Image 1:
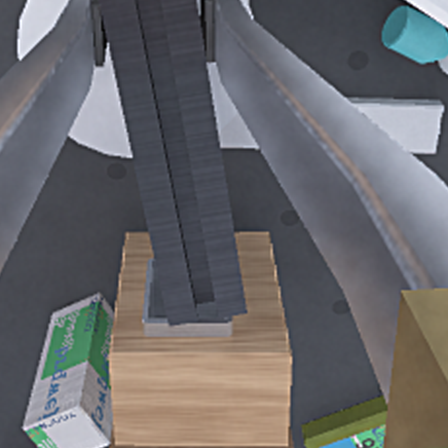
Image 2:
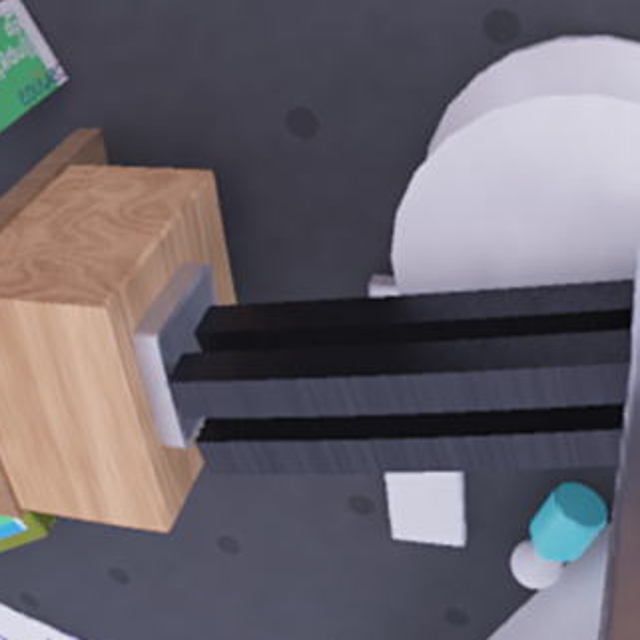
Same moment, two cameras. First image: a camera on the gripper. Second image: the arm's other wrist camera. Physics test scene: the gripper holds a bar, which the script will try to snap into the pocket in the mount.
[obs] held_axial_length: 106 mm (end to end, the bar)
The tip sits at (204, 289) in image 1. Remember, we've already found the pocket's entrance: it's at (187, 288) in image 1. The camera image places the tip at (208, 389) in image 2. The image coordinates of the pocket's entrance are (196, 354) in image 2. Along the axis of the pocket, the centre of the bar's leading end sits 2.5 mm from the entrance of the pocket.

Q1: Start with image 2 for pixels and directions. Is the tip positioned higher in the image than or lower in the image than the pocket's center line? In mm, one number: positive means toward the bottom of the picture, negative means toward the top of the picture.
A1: 5.6
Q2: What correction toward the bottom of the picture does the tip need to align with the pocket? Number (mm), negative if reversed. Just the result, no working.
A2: -5.6
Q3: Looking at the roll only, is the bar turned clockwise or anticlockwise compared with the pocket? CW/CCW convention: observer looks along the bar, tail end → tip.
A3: anticlockwise
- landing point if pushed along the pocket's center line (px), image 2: (194, 388)
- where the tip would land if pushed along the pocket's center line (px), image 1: (204, 297)
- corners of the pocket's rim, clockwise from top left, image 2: (207, 270), (228, 368), (187, 441), (160, 338)
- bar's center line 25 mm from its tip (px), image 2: (344, 385)
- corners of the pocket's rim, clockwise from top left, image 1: (152, 261), (223, 260), (227, 318), (147, 318)
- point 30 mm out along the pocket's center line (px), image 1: (185, 195)
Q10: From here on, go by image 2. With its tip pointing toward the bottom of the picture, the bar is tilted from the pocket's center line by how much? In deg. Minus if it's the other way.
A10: 6
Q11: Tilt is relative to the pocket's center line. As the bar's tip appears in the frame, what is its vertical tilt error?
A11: Tip tilted down
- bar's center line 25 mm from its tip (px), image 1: (190, 212)
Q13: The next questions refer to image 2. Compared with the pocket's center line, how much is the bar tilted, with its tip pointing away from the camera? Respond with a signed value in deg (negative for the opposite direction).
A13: 5
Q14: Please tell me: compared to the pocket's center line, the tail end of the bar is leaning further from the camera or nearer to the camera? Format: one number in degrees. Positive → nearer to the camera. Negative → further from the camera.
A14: 5
